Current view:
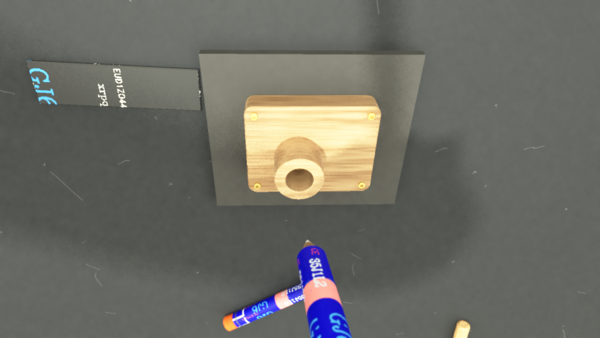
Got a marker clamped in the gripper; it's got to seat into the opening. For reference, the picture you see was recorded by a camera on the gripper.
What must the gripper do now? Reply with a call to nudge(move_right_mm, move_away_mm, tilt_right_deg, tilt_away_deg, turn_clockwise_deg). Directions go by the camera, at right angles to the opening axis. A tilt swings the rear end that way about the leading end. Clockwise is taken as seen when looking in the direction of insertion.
nudge(-1.5, -4.9, -4, 17, 0)
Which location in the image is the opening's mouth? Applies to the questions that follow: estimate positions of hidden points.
(299, 180)
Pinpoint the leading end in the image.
(307, 241)
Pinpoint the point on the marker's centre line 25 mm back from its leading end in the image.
(314, 270)
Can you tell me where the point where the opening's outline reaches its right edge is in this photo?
(313, 179)
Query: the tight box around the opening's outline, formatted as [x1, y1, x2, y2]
[285, 168, 313, 191]
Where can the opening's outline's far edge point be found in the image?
(300, 191)
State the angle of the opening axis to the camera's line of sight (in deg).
37
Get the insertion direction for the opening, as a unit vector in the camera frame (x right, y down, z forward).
[-0.03, -0.58, 0.81]
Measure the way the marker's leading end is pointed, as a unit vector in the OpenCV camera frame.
[-0.09, -0.32, 0.94]
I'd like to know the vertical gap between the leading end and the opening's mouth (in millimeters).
41.0
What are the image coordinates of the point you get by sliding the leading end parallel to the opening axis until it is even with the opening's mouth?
(302, 187)
